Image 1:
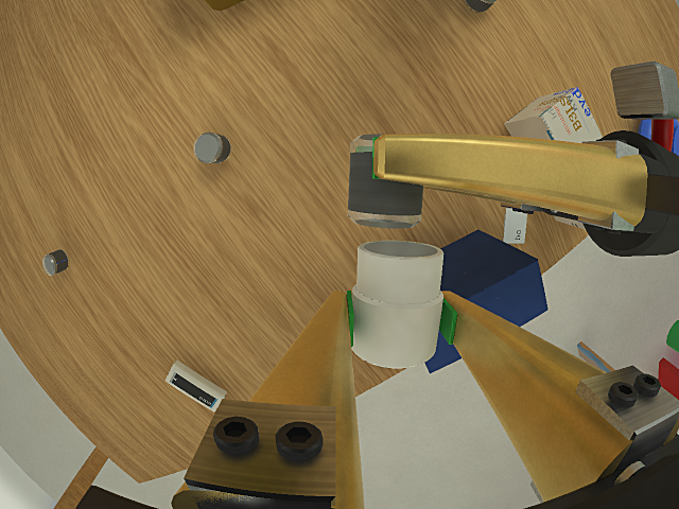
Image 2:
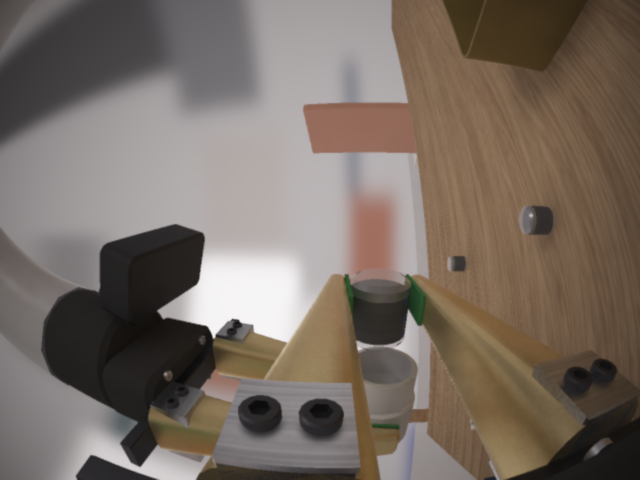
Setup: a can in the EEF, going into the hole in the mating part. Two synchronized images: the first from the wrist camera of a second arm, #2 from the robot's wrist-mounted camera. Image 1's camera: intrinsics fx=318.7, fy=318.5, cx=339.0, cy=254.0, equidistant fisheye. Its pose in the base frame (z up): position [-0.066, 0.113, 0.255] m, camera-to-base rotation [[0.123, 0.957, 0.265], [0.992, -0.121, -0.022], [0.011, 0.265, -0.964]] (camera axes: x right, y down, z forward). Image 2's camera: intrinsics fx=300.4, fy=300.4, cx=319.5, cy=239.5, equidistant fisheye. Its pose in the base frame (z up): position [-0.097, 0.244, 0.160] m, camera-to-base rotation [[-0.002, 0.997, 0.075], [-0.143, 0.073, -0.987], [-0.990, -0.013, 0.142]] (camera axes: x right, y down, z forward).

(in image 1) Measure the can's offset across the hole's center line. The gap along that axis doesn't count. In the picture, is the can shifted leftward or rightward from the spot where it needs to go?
It's shifted leftward.
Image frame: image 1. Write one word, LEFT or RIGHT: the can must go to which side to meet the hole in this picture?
RIGHT
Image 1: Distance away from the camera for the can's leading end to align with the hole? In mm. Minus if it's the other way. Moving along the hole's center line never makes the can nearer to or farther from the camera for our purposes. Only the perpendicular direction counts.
5
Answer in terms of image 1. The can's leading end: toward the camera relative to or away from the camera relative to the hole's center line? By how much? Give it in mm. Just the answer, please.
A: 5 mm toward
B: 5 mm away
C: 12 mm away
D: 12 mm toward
A
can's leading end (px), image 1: [383, 223]
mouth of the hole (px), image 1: [400, 248]
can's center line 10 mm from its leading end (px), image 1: [385, 192]
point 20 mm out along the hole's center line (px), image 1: [403, 189]
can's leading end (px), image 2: [375, 338]
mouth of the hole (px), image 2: [382, 365]
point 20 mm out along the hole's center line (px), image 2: [387, 323]
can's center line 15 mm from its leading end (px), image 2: [378, 306]
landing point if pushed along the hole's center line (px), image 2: [373, 355]
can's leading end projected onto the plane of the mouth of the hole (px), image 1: [382, 250]
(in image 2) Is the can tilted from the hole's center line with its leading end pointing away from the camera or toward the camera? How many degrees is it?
1° away
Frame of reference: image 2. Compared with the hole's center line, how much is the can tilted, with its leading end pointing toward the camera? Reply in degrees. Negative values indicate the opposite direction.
-1
